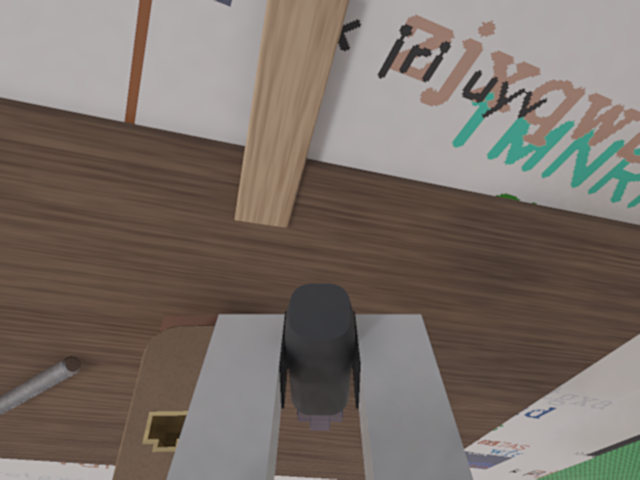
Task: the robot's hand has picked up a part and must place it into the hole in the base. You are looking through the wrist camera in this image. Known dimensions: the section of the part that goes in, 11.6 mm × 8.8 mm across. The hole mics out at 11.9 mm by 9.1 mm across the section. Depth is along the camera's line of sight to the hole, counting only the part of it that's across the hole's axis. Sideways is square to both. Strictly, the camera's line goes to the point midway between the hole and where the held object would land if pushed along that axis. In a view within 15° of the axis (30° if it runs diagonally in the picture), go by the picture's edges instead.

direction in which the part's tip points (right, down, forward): [0.00, 0.65, 0.76]
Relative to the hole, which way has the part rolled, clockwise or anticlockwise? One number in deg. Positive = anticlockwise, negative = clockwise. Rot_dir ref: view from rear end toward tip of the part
-0.6
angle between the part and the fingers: 67.3°
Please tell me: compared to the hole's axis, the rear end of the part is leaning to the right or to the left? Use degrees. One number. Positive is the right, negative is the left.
1.3
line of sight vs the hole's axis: 25.9°
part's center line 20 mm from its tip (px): (319, 377)
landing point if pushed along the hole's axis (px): (321, 428)
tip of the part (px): (319, 410)
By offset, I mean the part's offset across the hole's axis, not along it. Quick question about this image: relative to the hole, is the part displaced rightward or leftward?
It's displaced rightward.
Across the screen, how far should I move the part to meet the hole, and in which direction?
39 mm to the left
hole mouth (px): (170, 427)
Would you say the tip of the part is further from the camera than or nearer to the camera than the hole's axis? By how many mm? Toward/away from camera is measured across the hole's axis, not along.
21 mm nearer
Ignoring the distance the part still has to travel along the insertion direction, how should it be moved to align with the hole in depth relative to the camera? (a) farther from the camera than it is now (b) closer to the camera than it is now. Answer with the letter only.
a
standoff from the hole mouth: 14 mm
